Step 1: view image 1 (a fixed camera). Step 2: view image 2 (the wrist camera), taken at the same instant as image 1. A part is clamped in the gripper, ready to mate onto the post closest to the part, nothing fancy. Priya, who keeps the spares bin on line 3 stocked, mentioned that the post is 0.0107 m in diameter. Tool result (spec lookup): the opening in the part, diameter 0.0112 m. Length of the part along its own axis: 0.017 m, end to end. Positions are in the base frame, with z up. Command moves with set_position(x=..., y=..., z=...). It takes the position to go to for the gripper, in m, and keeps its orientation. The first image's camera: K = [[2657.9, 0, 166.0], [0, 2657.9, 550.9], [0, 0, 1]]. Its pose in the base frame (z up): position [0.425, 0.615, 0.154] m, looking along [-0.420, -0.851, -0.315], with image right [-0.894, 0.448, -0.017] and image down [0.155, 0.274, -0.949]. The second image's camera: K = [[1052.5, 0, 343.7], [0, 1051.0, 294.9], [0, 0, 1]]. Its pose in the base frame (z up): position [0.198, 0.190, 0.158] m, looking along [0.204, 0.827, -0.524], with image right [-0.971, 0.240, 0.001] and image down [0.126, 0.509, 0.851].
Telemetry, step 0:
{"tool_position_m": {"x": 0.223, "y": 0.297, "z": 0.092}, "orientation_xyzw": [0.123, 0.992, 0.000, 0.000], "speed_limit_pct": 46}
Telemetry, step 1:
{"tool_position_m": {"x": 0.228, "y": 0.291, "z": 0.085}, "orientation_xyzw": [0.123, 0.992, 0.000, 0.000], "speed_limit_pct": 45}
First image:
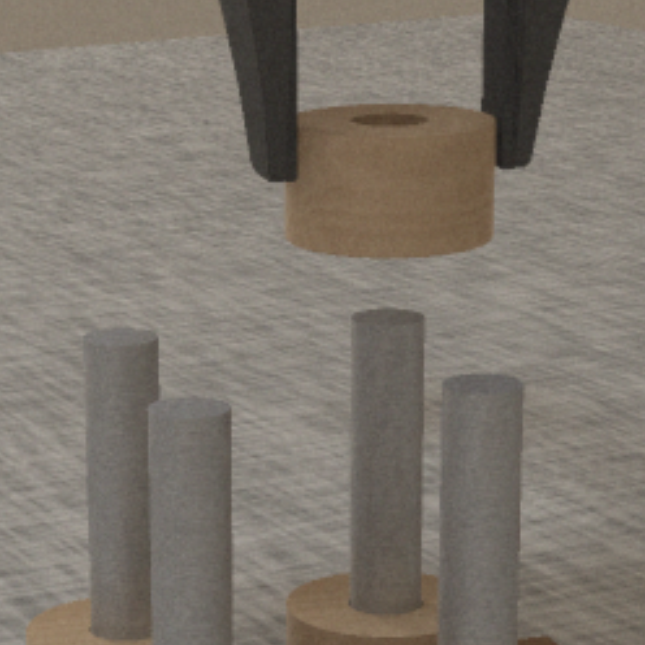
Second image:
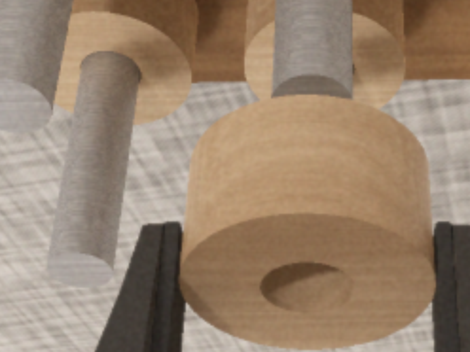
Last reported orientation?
[0.123, 0.992, 0.000, 0.000]
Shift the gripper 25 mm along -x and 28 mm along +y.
set_position(x=0.203, y=0.319, z=0.085)
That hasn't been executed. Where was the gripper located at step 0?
{"x": 0.223, "y": 0.297, "z": 0.092}
